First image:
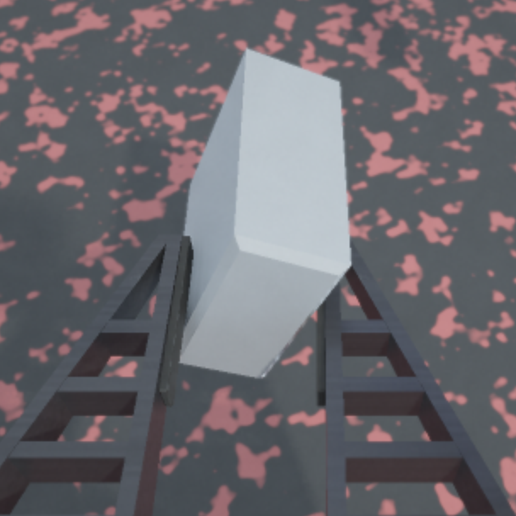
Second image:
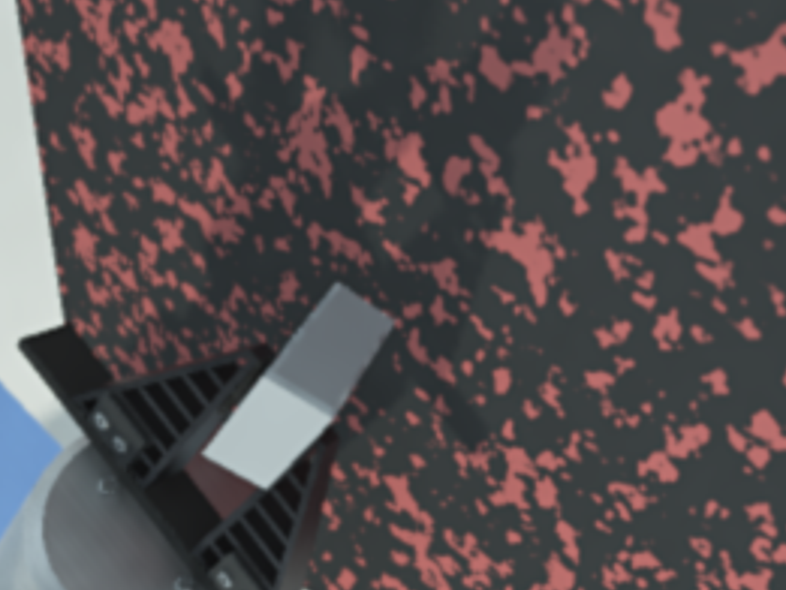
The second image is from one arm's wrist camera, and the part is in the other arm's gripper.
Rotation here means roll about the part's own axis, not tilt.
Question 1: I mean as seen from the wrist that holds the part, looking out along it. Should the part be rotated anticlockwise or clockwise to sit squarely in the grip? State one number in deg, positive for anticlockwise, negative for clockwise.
+24
